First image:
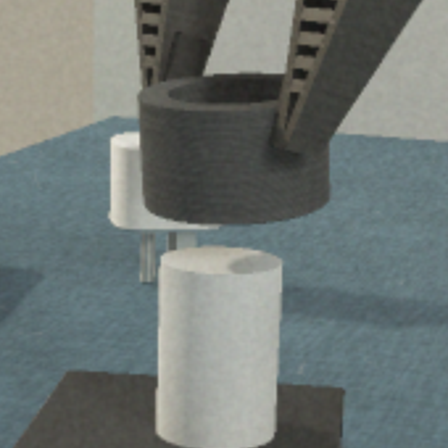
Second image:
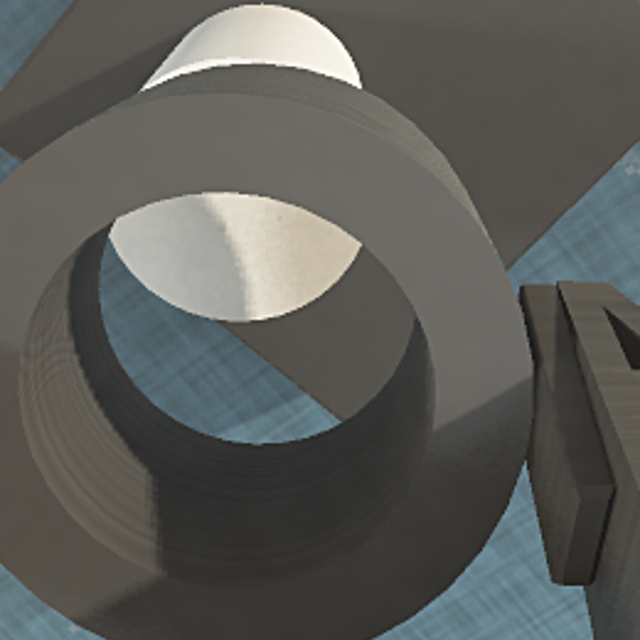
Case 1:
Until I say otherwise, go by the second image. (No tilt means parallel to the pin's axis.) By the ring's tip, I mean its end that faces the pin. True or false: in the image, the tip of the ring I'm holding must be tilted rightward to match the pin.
False

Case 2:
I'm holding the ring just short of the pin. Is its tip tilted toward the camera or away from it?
Away from the camera.

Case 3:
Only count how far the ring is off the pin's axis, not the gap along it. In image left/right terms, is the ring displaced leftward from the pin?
No

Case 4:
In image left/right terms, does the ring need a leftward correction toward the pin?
Yes

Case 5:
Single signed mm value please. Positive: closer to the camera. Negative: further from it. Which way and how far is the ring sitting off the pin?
-4.3

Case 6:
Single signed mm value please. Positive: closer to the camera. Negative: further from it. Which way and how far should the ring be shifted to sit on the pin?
4.3
